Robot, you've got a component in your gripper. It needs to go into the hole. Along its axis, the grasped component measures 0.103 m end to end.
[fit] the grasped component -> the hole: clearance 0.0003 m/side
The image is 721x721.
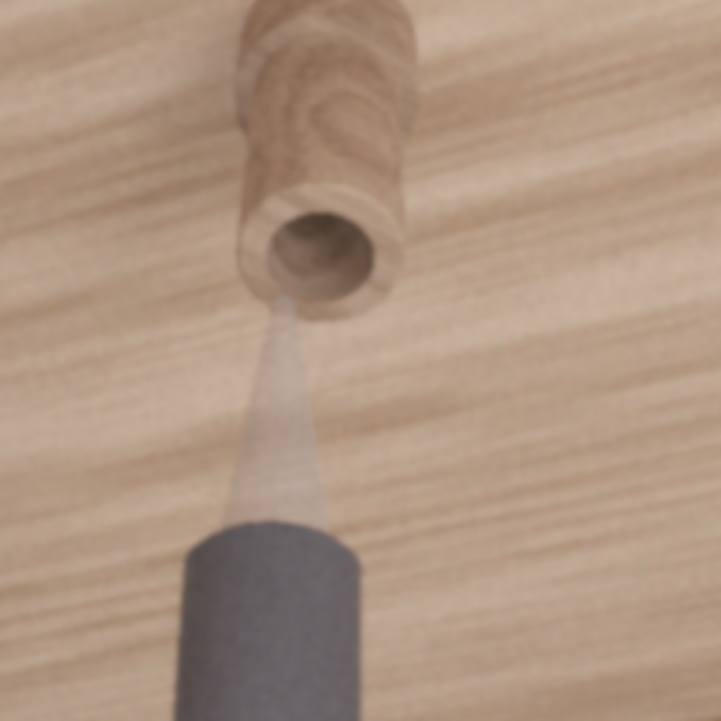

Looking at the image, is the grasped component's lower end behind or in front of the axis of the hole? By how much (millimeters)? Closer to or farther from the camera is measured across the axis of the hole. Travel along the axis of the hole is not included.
In front, 0.2 mm
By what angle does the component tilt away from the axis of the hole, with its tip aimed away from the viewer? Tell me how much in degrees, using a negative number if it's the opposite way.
-14
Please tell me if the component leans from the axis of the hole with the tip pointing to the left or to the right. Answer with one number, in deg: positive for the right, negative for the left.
-1
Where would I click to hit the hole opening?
x=320, y=258
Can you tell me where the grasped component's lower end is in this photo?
x=283, y=303
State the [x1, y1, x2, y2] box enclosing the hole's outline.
[266, 211, 375, 302]
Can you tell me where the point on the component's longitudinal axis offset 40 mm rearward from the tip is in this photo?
x=268, y=680
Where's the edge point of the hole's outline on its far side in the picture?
x=317, y=302
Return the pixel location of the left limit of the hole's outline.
x=265, y=255
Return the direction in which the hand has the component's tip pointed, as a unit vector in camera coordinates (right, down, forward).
[0.03, -0.89, 0.46]
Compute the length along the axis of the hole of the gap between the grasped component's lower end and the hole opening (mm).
7.8 mm
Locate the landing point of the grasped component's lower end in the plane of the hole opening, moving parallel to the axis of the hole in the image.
x=286, y=255
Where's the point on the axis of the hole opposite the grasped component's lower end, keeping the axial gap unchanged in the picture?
x=318, y=306
